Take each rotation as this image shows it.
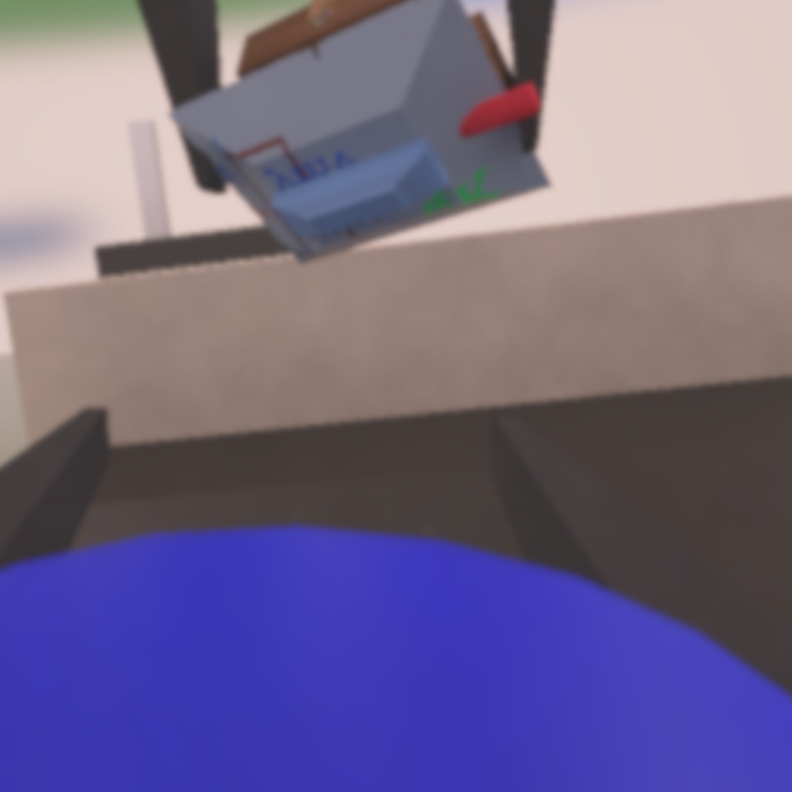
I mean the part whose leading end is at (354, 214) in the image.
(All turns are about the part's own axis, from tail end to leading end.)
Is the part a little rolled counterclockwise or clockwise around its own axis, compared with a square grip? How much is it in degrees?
Counterclockwise, 15.2 degrees
